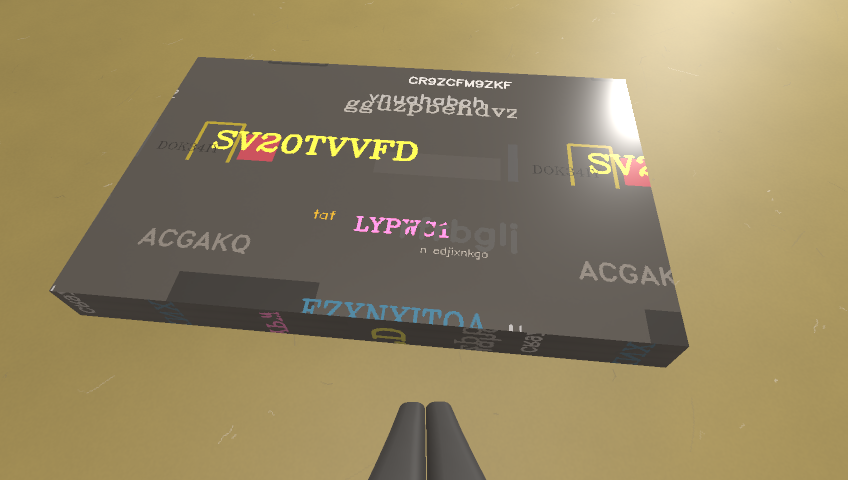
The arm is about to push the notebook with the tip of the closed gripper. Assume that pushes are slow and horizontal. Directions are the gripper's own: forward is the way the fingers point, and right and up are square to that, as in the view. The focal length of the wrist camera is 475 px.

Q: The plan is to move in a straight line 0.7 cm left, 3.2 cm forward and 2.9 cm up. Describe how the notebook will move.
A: It slides along with almost no turn.

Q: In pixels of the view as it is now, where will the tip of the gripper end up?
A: (397, 253)

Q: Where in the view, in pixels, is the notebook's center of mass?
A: (387, 182)

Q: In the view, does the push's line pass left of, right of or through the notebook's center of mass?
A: Through it
